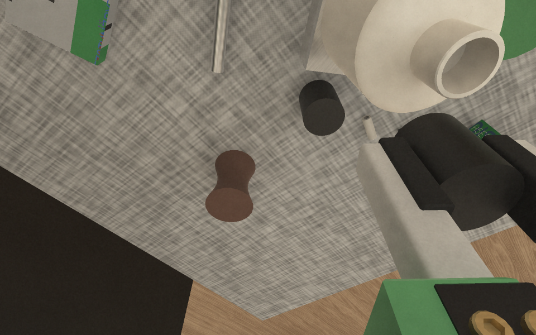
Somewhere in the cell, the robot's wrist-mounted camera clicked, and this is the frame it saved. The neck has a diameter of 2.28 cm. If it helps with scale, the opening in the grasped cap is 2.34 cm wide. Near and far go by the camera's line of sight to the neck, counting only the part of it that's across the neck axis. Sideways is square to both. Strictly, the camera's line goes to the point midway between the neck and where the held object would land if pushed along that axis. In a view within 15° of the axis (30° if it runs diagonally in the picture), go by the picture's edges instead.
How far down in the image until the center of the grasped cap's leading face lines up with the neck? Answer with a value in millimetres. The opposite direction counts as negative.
-27.6
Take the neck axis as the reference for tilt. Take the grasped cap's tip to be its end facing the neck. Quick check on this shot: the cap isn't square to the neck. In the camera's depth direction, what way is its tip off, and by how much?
Away from the camera, 7°
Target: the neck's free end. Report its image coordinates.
[469, 67]
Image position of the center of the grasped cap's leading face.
[425, 144]
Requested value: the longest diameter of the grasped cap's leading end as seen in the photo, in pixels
78 px
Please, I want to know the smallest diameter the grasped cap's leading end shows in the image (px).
53 px
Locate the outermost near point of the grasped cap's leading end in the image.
[400, 127]
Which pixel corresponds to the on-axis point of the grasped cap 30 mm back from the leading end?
[470, 197]
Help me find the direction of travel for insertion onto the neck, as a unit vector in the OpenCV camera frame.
[-0.13, -0.62, 0.78]
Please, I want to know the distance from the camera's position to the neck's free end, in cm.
12.1 cm
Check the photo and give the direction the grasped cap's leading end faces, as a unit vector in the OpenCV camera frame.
[0.00, -0.59, 0.81]
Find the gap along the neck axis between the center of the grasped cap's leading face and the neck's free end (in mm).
3.0 mm
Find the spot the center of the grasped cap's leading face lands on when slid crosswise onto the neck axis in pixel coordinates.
[476, 70]
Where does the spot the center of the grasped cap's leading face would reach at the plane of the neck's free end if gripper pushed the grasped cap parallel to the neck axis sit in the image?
[420, 140]
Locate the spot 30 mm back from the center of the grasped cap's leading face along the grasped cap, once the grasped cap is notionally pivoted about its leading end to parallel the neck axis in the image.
[480, 199]
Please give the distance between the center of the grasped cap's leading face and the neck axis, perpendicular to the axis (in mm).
28.9 mm
